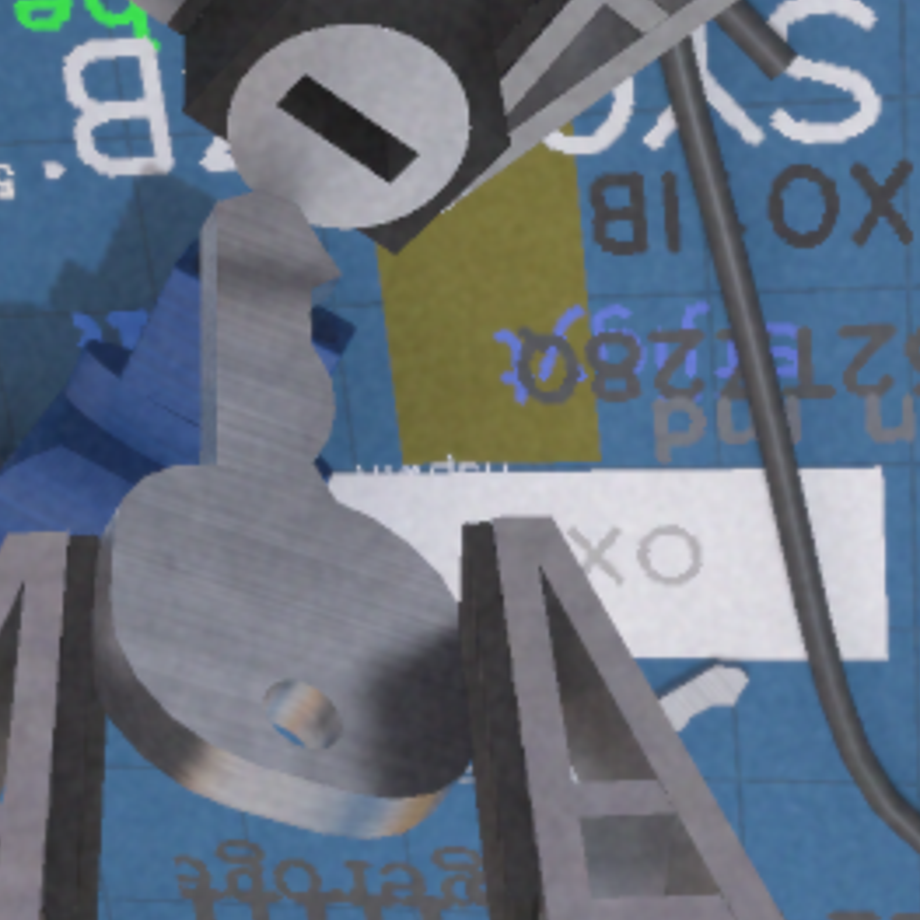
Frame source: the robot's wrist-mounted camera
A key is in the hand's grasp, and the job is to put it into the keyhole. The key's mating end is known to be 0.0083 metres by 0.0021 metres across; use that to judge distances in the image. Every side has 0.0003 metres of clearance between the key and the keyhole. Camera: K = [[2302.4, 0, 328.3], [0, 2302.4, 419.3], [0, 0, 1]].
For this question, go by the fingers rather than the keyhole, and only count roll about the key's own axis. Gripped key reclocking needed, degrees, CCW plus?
+27°

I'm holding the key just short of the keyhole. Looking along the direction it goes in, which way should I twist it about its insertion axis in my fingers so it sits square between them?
Counterclockwise

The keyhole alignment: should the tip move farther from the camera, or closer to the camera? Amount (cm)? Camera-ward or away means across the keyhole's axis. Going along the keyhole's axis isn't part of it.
closer, 0.5 cm

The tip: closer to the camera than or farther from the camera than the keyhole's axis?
farther

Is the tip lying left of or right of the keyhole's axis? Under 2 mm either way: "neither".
left

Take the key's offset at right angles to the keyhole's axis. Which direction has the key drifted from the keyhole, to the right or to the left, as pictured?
It has drifted to the left.

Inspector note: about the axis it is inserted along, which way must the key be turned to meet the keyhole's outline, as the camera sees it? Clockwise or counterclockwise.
clockwise
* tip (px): [272, 209]
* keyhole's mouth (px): [348, 129]
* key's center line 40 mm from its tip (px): [287, 706]
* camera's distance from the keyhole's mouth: 13.6 cm
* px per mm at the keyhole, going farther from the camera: 14.3
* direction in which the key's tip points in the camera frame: [-0.04, -0.65, 0.76]

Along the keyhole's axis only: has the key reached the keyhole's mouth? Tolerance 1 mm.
yes
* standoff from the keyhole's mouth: 0.0 cm
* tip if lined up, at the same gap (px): [348, 130]
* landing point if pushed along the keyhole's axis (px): [271, 208]
